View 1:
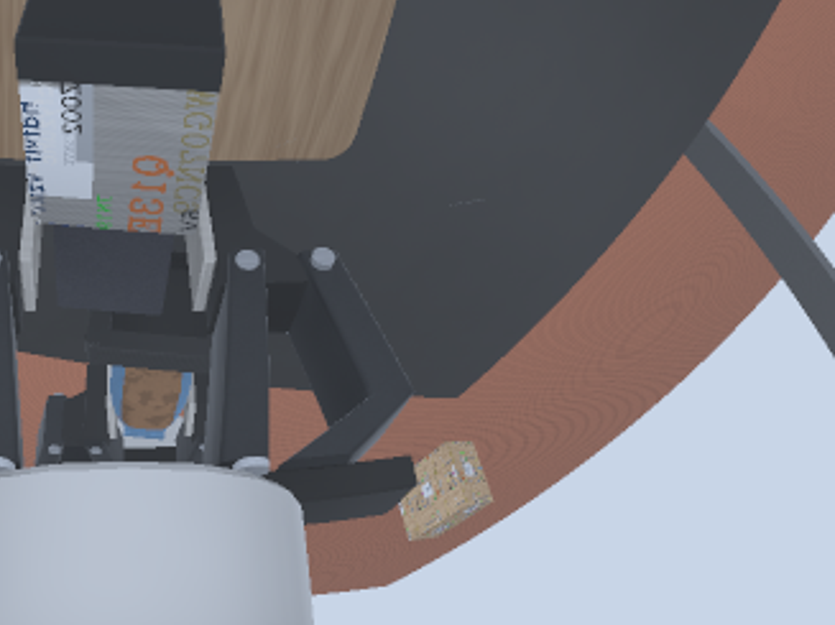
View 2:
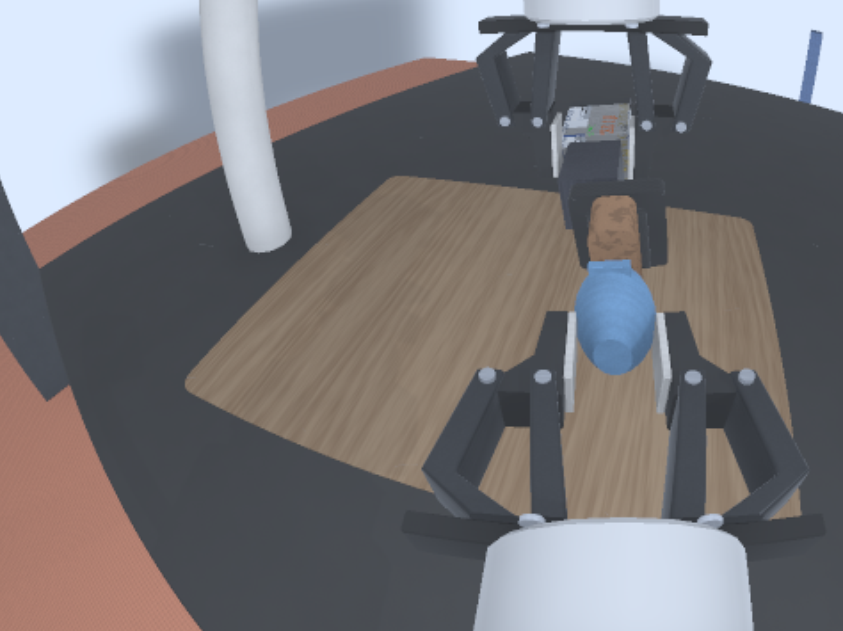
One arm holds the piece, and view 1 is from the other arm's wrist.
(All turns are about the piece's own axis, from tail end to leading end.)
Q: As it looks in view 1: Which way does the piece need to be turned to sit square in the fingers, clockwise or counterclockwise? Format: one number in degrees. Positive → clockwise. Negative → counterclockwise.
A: -7.2
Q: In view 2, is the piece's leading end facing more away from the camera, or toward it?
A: Away
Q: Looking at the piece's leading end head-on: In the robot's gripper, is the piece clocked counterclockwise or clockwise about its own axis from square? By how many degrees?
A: Clockwise, 7.2°
